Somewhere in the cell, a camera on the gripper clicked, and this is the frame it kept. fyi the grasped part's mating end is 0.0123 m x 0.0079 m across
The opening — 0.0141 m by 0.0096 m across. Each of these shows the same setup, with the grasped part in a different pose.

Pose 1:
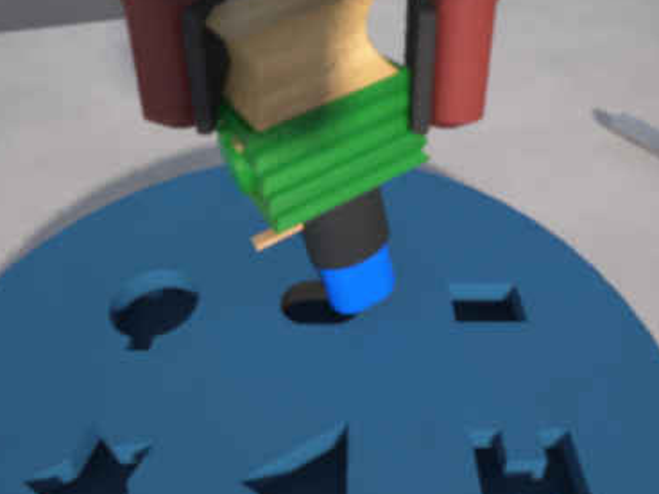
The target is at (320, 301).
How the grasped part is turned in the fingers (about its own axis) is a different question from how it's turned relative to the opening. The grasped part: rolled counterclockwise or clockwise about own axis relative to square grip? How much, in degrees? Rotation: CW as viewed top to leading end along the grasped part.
Counterclockwise, 28°
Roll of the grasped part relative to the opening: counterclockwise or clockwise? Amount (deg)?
Counterclockwise, 28°
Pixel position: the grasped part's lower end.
(362, 291)
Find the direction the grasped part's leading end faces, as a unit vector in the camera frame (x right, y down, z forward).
[0.20, 0.85, 0.49]

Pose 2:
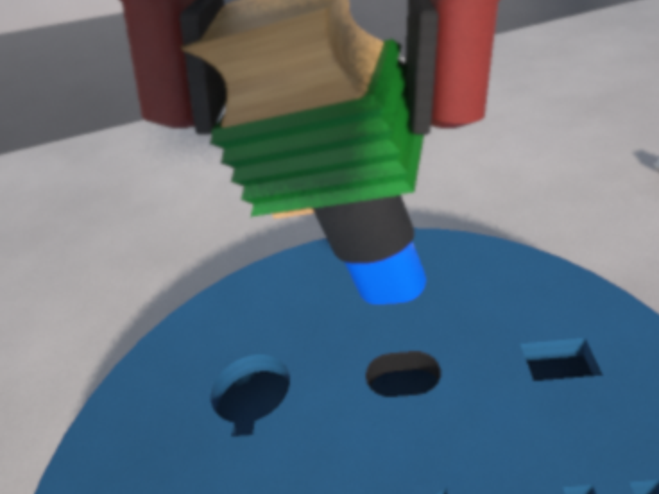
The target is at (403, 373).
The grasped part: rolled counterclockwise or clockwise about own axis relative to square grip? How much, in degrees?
Clockwise, 12°
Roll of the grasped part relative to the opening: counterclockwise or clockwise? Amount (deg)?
Clockwise, 13°
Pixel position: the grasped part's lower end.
(393, 286)
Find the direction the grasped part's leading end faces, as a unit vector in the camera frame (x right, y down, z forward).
[0.34, 0.82, 0.46]

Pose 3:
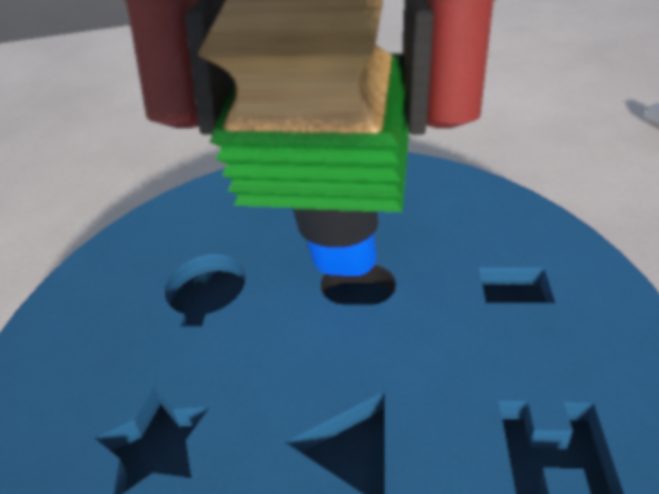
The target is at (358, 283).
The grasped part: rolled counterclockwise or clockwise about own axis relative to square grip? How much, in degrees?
Clockwise, 8°
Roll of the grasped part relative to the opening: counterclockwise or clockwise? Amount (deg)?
Clockwise, 6°
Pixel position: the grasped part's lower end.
(344, 258)
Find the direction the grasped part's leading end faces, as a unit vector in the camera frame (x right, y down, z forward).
[0.11, 0.72, 0.69]

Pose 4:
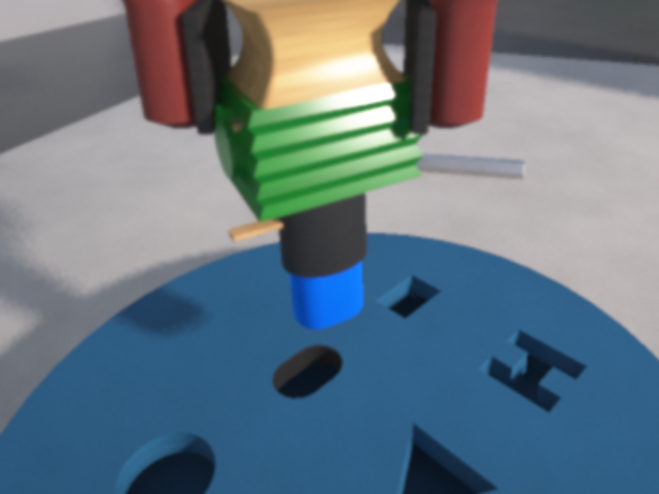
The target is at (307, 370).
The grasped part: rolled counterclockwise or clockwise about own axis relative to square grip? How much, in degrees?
Counterclockwise, 27°
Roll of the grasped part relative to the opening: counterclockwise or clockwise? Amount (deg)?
Clockwise, 17°
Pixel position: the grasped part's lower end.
(328, 309)
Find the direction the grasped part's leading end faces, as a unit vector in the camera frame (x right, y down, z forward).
[0.04, 0.92, 0.40]

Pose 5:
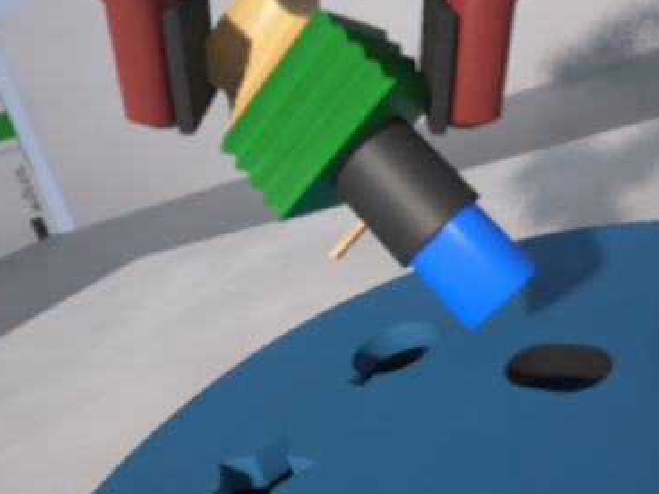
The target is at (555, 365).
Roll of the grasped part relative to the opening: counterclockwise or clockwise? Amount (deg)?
Counterclockwise, 23°
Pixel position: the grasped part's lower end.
(503, 299)
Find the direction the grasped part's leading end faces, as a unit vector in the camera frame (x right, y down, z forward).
[0.64, 0.69, -0.33]

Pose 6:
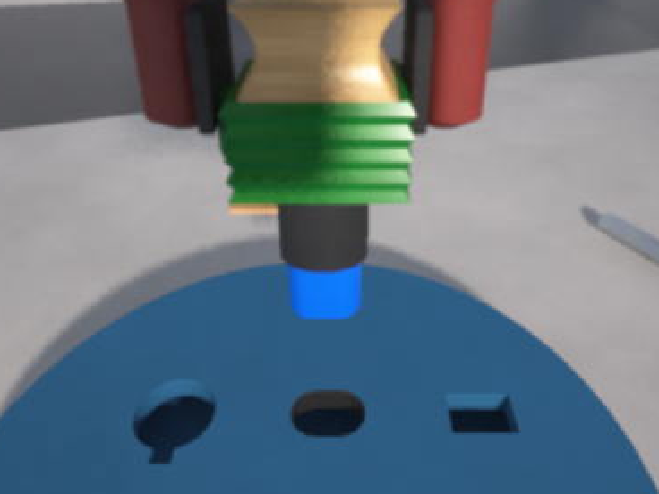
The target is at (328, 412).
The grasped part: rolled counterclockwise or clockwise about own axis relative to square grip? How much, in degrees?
0°
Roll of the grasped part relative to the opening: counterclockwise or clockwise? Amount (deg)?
0°
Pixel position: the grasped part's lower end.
(325, 303)
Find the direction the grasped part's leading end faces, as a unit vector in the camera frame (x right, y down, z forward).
[0.00, 0.90, 0.44]

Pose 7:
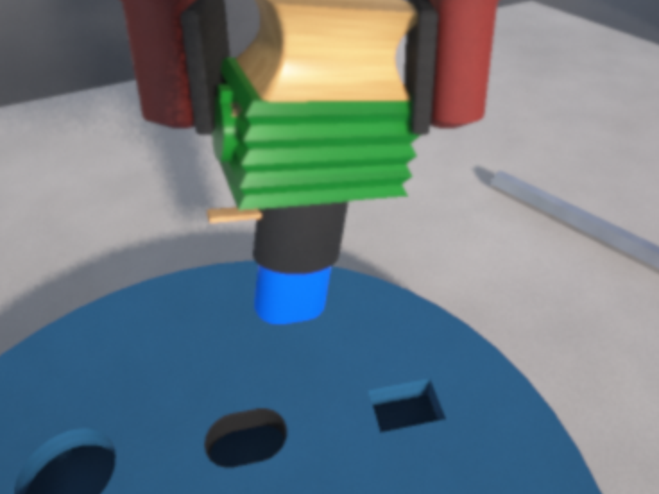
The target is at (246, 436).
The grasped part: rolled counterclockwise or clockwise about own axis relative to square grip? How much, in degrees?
Counterclockwise, 22°
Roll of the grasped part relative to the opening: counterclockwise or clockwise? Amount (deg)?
Counterclockwise, 9°
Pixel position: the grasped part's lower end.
(289, 306)
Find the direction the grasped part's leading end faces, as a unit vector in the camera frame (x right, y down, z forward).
[-0.15, 0.90, 0.40]

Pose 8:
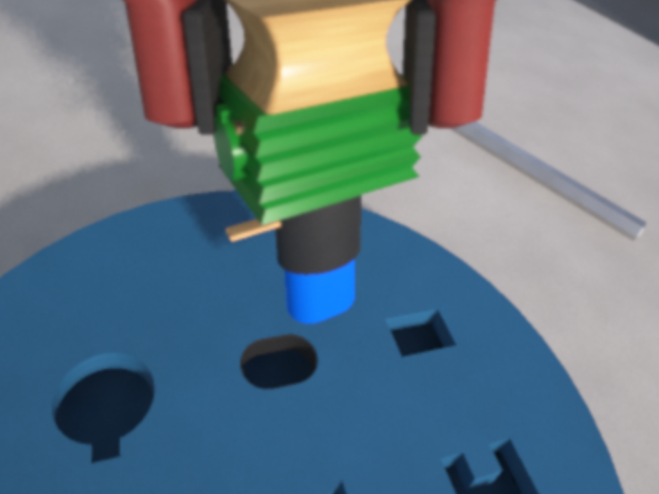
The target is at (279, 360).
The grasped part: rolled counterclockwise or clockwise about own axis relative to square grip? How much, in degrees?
Counterclockwise, 29°
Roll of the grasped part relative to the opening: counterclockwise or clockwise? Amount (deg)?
Counterclockwise, 9°
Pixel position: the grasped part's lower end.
(321, 303)
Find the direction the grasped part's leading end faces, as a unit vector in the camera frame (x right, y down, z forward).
[0.00, 0.90, 0.44]
